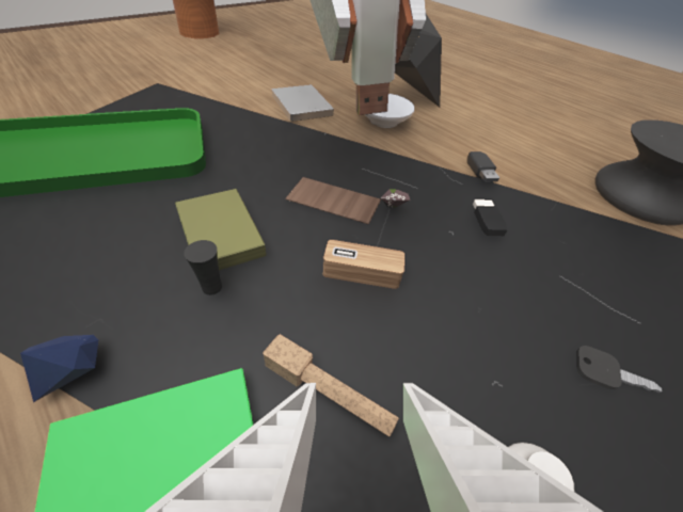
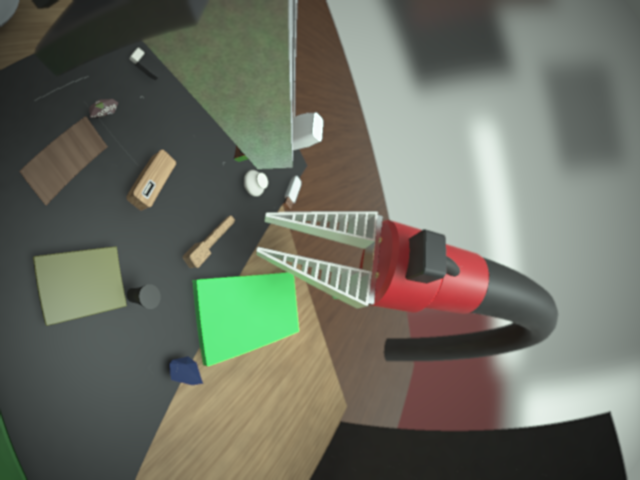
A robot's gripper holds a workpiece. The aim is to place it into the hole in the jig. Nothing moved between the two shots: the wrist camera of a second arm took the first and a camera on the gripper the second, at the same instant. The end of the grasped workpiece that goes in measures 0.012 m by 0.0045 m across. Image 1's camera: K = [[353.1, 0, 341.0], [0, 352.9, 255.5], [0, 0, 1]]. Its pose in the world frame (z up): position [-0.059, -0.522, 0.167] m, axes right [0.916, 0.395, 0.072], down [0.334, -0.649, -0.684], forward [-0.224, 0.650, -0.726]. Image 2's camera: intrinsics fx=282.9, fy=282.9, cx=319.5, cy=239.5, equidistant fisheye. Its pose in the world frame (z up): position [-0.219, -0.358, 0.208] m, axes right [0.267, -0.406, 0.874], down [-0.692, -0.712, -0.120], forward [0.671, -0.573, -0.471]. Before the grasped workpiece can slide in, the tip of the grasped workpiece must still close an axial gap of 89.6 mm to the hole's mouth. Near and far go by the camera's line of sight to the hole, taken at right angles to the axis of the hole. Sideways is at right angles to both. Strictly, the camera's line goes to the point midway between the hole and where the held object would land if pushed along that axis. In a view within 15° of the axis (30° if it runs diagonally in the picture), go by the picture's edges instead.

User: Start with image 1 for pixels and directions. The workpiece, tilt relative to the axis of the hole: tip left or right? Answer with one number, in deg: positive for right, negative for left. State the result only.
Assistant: 6.0
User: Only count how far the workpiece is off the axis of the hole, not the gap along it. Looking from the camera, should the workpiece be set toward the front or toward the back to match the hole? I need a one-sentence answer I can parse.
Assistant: It should be set toward the back.
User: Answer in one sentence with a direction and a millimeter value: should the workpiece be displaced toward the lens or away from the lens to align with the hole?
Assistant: It should be displaced 6.9 mm away from the lens.
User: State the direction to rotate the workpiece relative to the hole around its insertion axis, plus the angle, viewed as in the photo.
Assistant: clockwise, 20.5°
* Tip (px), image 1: (371, 111)
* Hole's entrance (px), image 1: (344, 252)
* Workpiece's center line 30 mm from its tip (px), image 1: (374, 24)
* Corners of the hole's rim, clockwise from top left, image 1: (335, 248), (355, 251), (354, 257), (333, 254)
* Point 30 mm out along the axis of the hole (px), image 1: (349, 214)
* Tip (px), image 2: (237, 151)
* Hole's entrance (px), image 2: (148, 189)
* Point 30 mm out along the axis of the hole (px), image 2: (168, 177)
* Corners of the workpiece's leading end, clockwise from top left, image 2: (237, 140), (242, 143), (238, 162), (233, 159)
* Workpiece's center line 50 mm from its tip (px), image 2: (314, 127)
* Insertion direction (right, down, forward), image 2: [-0.87, 0.12, 0.47]
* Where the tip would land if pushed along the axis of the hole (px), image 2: (157, 189)
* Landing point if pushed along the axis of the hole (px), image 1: (351, 262)
